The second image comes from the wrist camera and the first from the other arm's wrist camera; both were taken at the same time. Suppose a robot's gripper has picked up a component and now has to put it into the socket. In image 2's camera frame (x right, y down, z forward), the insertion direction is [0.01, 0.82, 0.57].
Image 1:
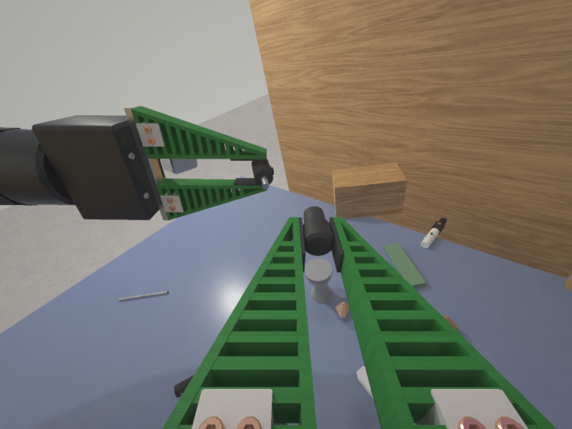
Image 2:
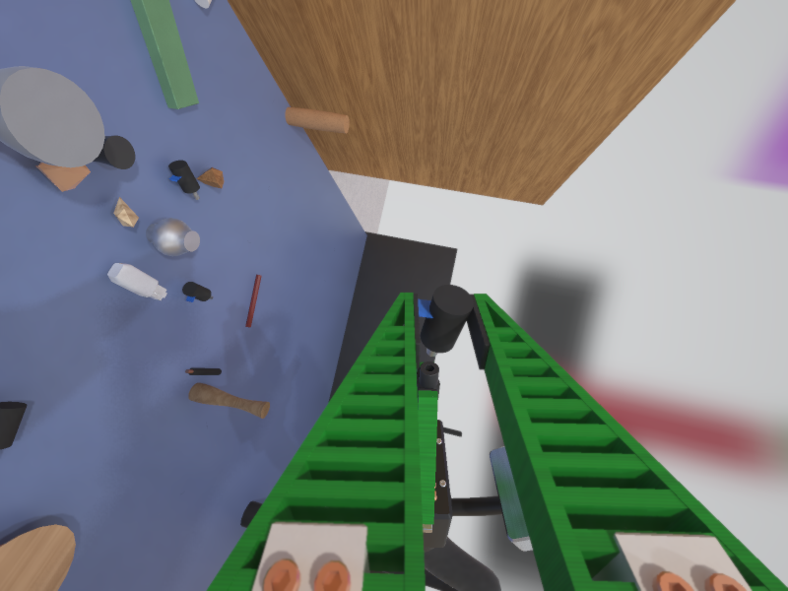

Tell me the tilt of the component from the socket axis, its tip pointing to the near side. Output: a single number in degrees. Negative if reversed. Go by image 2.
-11
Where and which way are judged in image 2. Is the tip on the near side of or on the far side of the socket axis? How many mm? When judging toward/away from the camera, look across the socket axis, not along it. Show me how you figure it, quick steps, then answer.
Image 2: tip at [431, 351], socket at [429, 368]
Image 1: tip at [266, 186], socket at [313, 214]
Let g be the gap along the axis, d the offset away from image 2's camera, and s the offset to the right in image 2
s ≈ 0.5 mm
In image 2 it looks 7.2 mm out along the axis: 0.68 g + 0.73 d = 7.2
In image 1 it looks -31.7 mm across the axis (right is positive): 1.0 d + 0.08 s = -31.7
Solving: g = 44.7 mm, d = -31.7 mm
Final answer: near side, 31.7 mm
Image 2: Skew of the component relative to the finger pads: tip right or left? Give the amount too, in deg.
left, 8°
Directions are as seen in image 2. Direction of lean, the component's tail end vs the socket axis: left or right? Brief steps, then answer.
Tip at [431, 351]
30 mm back along its center line: [449, 309]
If it were straight, that would be at [436, 297]
The difference has a component of 13.3 px right
At about 2.6 px/mm, that's 13.3 / 2.6 = 5.1 mm
Its tail end leans asin(5.1 / 30) = 10° that way, so its tip points left
Final answer: right
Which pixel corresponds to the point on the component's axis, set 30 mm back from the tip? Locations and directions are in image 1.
[260, 166]
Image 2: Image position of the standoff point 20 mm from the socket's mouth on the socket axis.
[431, 344]
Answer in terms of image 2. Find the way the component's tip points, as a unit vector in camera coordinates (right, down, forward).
[-0.13, 0.67, 0.73]
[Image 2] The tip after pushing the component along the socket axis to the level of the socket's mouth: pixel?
[426, 412]
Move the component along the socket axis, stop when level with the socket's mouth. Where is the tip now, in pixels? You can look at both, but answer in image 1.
[259, 219]
